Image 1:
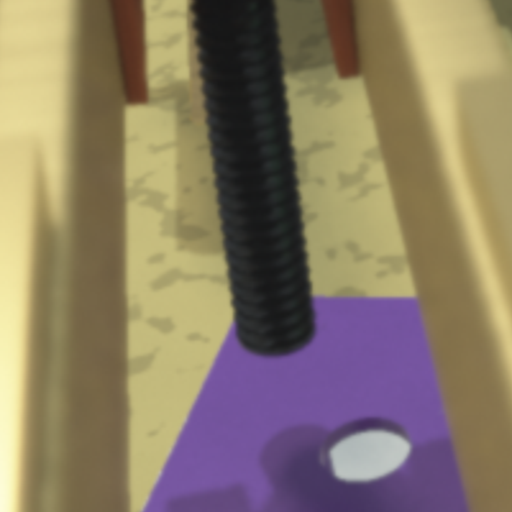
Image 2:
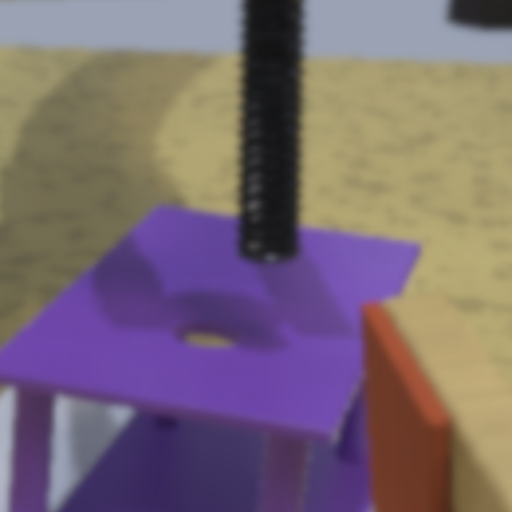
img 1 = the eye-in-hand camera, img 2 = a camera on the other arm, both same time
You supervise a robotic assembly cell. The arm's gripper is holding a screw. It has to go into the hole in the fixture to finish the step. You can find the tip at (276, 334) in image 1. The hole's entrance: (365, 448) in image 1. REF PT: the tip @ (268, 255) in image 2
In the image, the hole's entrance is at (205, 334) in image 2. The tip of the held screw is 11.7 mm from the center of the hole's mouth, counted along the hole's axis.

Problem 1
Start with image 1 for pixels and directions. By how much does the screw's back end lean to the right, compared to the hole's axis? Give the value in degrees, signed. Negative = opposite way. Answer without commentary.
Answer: 5

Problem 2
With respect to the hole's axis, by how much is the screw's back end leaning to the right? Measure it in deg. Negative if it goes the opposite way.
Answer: 5

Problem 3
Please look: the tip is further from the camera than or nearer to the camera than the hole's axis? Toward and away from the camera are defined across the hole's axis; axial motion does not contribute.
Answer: further

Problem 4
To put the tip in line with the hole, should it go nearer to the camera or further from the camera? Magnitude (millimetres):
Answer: nearer, 4.1 mm
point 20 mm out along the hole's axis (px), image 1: (323, 269)
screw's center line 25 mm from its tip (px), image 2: (272, 43)
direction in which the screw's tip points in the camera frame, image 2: [0.02, 0.92, 0.39]
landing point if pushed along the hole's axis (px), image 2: (257, 347)
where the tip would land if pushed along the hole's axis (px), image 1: (301, 434)

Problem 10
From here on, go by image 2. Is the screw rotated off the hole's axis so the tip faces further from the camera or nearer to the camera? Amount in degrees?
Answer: further, 1°
